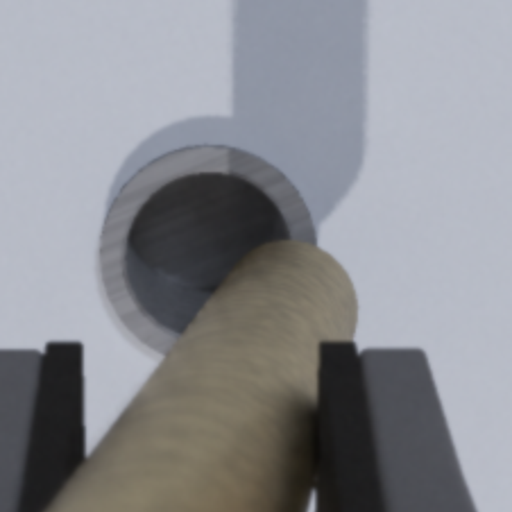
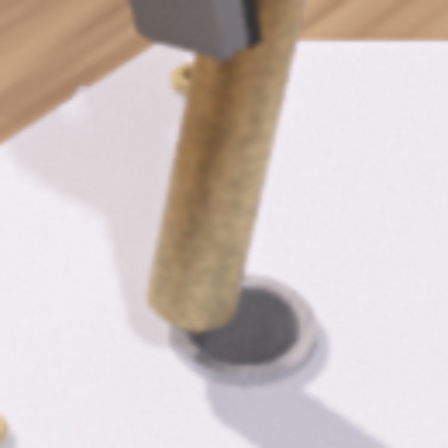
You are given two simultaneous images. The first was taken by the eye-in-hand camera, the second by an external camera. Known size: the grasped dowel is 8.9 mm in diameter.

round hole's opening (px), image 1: (209, 256)
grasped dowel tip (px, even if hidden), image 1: (290, 306)
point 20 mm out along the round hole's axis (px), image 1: (219, 319)
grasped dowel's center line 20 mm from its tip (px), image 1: (259, 369)
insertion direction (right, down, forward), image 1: [-0.04, -0.03, 1.00]
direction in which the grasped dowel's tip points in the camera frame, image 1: [0.12, 0.00, 0.99]
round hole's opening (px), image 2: (243, 323)
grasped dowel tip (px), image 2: (189, 310)
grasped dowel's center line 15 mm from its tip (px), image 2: (215, 186)
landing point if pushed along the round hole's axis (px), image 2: (187, 336)
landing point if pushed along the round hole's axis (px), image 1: (286, 295)

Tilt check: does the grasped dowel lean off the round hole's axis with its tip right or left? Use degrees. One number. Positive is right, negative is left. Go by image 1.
+9

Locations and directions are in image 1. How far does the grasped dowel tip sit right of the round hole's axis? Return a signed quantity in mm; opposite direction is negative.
+5.2

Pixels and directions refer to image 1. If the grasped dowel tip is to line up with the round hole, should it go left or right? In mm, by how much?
5.2 mm left

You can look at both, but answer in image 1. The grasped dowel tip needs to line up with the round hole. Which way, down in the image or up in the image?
up

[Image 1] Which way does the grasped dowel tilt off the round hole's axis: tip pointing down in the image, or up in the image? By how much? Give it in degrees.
2° down

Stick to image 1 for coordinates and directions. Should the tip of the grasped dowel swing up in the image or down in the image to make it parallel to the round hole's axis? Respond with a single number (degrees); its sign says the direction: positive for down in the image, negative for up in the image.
-2
